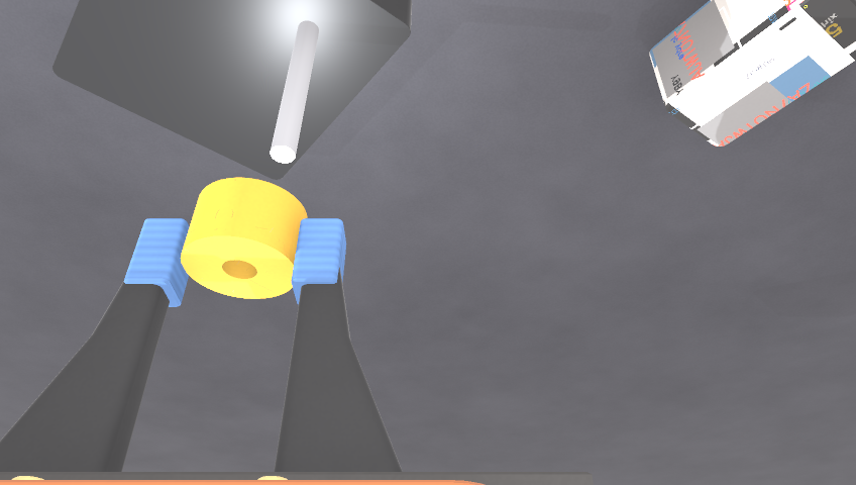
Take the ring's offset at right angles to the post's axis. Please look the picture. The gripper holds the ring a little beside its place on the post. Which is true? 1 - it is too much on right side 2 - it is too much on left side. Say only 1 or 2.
2
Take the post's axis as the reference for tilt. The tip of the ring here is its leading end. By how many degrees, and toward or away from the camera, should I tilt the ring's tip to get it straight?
2 degrees, away from the camera.
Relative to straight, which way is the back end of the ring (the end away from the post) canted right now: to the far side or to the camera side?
Far side
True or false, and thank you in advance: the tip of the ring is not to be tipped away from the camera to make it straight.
False
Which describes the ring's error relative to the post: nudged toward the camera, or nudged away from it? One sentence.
It's nudged toward the camera.
